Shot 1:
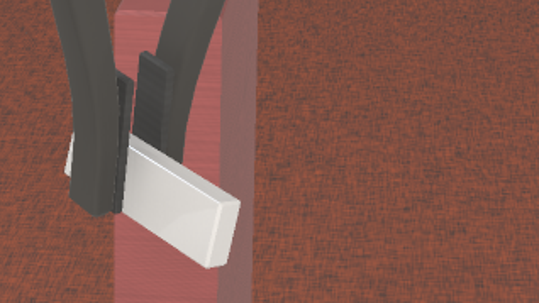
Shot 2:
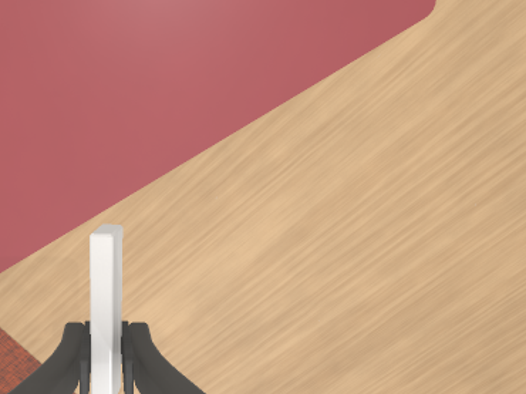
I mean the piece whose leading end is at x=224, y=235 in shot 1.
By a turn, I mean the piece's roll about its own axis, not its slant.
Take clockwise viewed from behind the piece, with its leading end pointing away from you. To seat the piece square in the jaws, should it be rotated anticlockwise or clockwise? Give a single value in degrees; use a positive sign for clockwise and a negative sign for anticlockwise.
12

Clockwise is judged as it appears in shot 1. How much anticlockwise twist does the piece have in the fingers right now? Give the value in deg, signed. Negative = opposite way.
-12

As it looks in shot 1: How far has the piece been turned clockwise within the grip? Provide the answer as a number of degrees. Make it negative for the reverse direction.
12
